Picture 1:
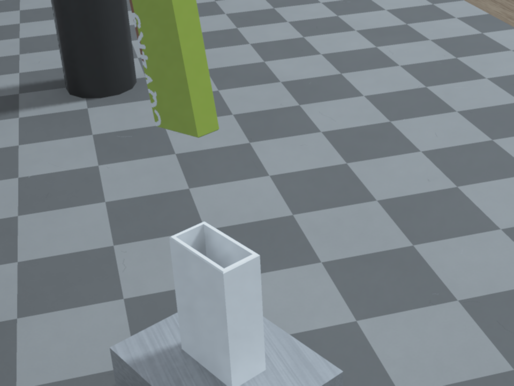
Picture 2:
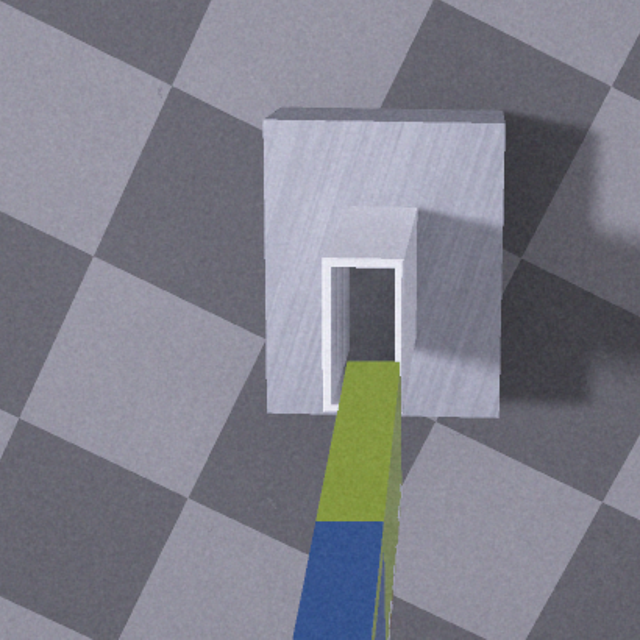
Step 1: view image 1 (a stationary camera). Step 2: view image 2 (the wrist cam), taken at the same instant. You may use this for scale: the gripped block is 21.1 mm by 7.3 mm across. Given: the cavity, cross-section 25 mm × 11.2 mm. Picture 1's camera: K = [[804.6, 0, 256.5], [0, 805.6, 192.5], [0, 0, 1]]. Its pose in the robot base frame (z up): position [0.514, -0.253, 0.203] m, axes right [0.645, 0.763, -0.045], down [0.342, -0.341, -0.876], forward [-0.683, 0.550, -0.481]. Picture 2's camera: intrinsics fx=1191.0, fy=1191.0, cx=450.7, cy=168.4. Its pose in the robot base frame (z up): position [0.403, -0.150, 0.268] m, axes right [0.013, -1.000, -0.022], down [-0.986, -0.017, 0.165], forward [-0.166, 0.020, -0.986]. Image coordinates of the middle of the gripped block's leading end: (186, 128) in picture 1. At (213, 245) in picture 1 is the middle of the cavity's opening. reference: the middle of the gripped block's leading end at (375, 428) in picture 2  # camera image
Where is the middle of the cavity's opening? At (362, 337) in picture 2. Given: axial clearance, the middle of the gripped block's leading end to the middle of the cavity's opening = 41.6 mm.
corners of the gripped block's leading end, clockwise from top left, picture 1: (155, 126), (176, 119), (219, 129), (198, 138)
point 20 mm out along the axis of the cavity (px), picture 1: (208, 188)
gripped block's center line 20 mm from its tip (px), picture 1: (173, 59)
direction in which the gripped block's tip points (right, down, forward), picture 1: [0.15, 0.91, 0.38]
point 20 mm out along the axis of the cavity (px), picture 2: (350, 375)
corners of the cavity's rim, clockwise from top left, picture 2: (330, 266), (395, 268), (394, 406), (331, 404)
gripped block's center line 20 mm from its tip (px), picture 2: (364, 511)
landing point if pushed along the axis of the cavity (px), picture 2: (395, 337)
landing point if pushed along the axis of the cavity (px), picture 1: (198, 252)
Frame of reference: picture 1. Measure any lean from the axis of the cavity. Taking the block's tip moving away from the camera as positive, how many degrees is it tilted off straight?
-6°
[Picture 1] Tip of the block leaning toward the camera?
Yes
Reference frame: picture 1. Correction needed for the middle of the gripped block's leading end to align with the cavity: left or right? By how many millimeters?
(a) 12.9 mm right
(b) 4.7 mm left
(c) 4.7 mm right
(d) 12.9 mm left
c
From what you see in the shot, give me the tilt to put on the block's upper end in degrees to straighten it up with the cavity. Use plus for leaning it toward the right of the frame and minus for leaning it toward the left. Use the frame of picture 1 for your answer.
5°
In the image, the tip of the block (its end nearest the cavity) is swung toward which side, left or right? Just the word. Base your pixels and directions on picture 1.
right
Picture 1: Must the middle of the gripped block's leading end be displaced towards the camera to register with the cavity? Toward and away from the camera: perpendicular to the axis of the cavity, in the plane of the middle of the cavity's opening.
no
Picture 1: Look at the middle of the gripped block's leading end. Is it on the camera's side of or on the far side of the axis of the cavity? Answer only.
camera's side
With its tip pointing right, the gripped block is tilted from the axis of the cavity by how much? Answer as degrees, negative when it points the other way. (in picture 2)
-3
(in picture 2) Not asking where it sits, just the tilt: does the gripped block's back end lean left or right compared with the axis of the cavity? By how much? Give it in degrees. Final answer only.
3° right
